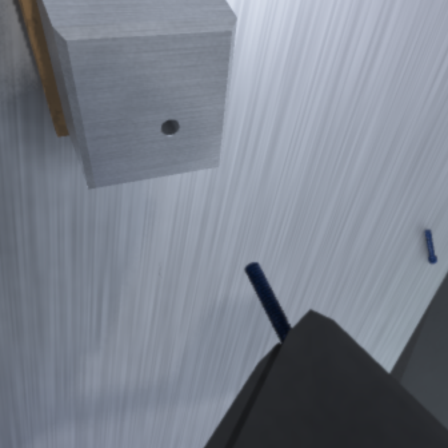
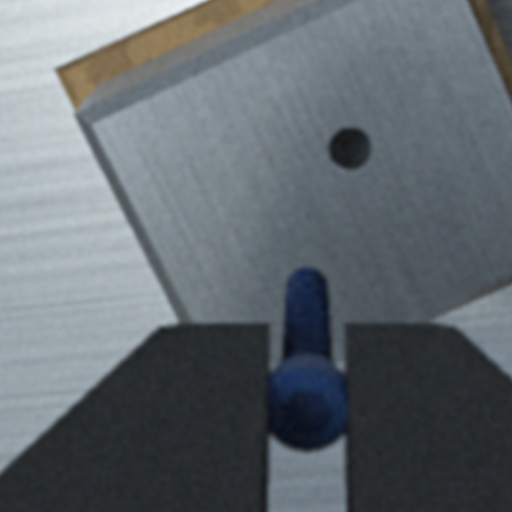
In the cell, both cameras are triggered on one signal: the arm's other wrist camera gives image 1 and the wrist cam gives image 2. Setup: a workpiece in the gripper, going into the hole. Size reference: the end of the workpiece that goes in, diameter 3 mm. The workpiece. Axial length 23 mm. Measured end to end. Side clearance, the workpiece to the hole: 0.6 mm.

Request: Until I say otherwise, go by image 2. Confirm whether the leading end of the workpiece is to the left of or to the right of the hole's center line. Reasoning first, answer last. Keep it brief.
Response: Leading end at [307, 286], hole at [350, 149]
Gap along the axis ≈ 42.8 mm
Pushed straight in, it lands at [298, 163]
Its miss has a component of 51.8 px to the left
Scale that way ≈ 10.53 px/mm
Offset = 51.8 / 10.53 = 4.9 mm
Final answer: left
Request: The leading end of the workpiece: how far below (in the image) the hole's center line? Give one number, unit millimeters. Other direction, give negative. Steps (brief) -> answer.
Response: Leading end at [307, 286], hole at [350, 149]
Gap along the axis ≈ 42.8 mm
Pushed straight in, it lands at [298, 163]
Its miss has a component of 14.1 px toward the bottom of the picture
Scale that way ≈ 10.38 px/mm
Offset = 14.1 / 10.38 = 1.4 mm
Final answer: 1.4
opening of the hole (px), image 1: [170, 128]
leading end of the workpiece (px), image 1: [251, 266]
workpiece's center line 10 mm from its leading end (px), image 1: [274, 312]
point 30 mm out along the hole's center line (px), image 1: [219, 231]
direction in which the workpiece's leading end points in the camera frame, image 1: [-0.43, -0.81, 0.40]
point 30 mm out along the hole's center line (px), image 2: [369, 222]
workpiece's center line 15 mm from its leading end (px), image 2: [307, 360]
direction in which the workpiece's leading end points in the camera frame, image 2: [0.00, -0.25, 0.97]
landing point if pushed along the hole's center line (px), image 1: [174, 108]
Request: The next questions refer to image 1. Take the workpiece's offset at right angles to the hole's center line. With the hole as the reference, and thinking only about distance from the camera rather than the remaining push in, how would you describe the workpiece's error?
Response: Closer to the camera than the target
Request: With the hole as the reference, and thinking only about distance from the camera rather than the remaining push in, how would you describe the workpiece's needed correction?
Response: Further from the camera
